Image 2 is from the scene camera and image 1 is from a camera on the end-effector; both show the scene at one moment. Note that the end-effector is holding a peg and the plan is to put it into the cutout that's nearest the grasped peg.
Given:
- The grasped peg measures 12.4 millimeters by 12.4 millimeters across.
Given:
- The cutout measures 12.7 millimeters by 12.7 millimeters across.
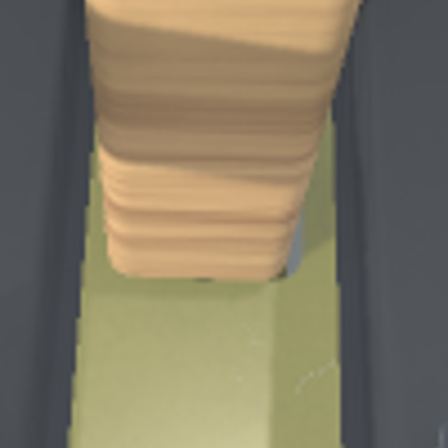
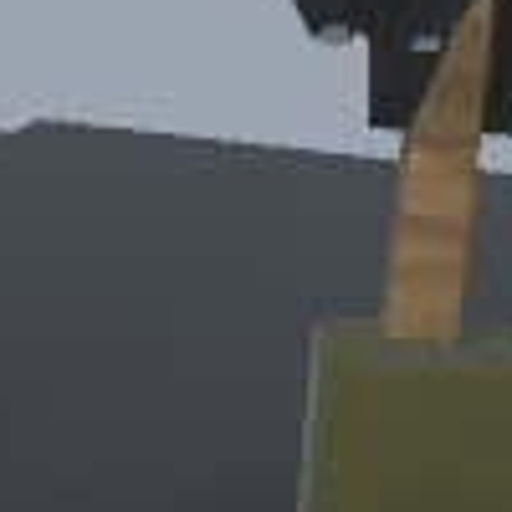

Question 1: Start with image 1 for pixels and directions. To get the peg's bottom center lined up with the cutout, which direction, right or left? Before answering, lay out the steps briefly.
Bottom at (199, 190), cutout at (212, 189)
Gap along the axis ≈ 0.3 mm
Pushed straight in, it lands at (199, 191)
Its miss has a component of 13.5 px left
Scale that way ≈ 14.33 px/mm
Offset = 13.5 / 14.33 = 0.9 mm
Final answer: right

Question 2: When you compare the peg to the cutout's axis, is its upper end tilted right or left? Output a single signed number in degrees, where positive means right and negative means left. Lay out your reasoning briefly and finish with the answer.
Bottom at (199, 190)
30 mm back along its center line: (209, 74)
If it were straight, that would be at (199, 74)
The difference has a component of 9.7 px right
At about 17.43 px/mm, that's 9.7 / 17.43 = 0.6 mm
Its upper end leans asin(0.6 / 30) = 1° that way, so its bottom points left
Final answer: 1
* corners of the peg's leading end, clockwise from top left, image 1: (113, 101), (290, 107), (286, 281), (106, 275)
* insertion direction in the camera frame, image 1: [0.01, 0.26, 0.96]
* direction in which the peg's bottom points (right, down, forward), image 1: [-0.01, 0.26, 0.96]
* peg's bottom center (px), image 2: (420, 332)
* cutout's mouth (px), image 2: (425, 334)
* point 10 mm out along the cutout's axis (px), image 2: (430, 278)
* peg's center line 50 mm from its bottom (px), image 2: (450, 50)
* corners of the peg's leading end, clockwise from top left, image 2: (380, 322), (449, 326), (460, 343), (390, 338)
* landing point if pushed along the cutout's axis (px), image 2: (419, 334)

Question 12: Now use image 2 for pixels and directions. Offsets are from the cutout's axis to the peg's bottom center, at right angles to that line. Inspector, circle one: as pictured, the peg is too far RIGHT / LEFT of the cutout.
Left

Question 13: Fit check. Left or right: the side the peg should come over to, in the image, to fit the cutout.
Right

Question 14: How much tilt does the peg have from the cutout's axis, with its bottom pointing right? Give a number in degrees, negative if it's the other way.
-1
